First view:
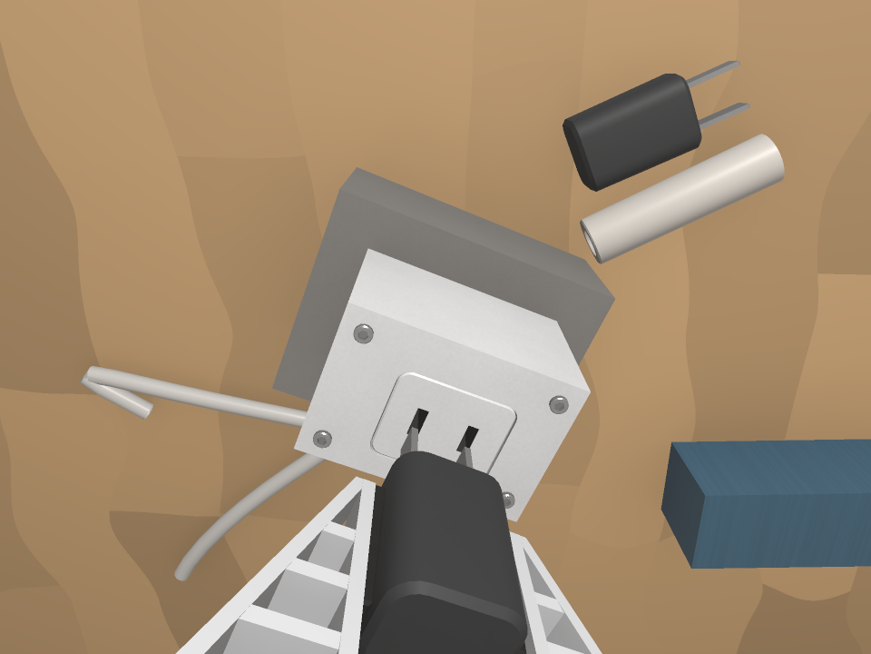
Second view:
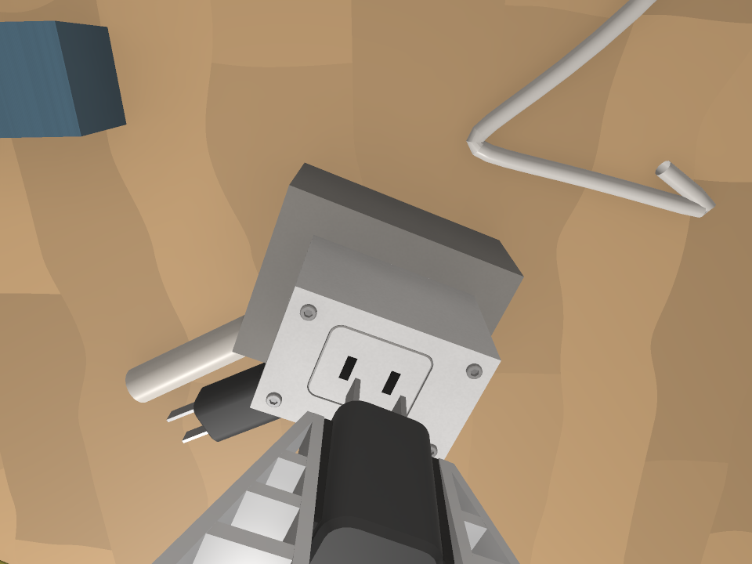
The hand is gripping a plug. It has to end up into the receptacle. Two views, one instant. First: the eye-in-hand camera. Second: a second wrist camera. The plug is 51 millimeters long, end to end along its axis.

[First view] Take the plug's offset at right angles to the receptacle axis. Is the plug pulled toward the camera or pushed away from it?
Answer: pulled
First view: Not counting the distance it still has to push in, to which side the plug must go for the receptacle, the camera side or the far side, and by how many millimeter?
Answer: To the far side, 1 mm.
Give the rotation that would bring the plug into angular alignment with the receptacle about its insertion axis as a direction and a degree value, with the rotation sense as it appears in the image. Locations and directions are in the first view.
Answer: anticlockwise 2 deg
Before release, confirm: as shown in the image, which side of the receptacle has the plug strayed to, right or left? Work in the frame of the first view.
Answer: Left
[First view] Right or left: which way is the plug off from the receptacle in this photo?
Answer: It's off to the left.
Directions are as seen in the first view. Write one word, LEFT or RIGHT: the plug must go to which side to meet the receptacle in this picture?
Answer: RIGHT
